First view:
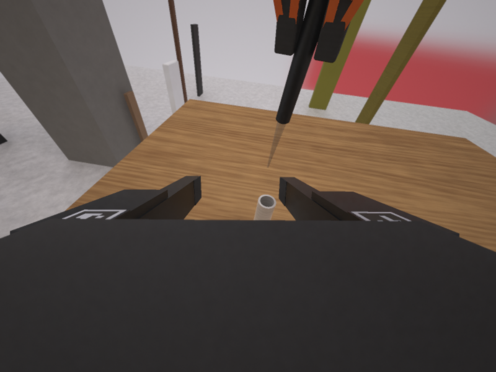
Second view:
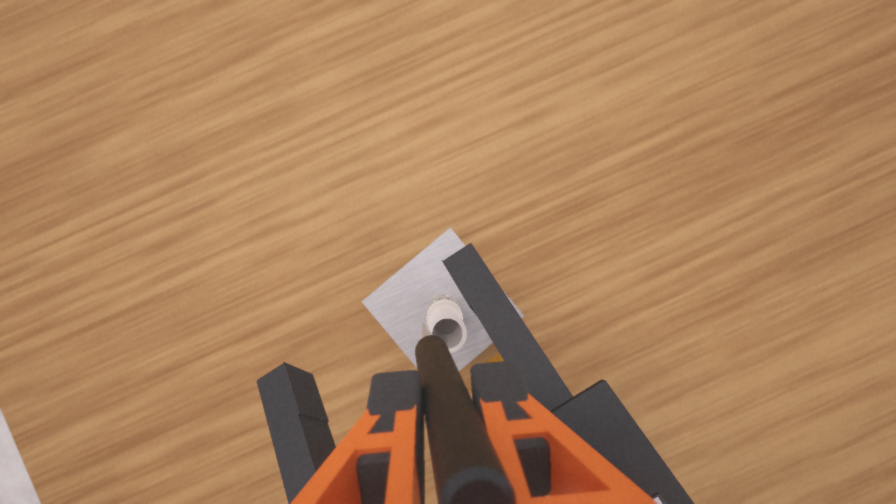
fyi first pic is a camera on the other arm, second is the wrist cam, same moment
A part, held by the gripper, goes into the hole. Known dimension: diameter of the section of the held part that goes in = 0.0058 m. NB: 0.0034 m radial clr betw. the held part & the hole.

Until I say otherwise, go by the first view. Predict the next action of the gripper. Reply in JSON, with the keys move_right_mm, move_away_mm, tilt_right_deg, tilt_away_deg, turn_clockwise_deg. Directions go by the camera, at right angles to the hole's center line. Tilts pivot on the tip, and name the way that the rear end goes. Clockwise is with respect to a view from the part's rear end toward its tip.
{"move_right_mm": 6.7, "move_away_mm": -9.7, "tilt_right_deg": -3, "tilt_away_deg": 4, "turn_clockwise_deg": 0}
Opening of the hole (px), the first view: [267, 201]
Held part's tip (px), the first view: [267, 167]
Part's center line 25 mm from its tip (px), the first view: [275, 141]
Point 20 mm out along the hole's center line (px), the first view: [271, 185]
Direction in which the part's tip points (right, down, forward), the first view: [-0.12, 0.65, 0.75]
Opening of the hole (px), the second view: [447, 333]
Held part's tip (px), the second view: [423, 324]
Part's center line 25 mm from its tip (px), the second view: [427, 339]
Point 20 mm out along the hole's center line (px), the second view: [448, 341]
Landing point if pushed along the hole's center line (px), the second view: [424, 315]
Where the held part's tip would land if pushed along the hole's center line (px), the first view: [261, 191]

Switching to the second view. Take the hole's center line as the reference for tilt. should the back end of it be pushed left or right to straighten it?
left

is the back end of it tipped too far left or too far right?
right
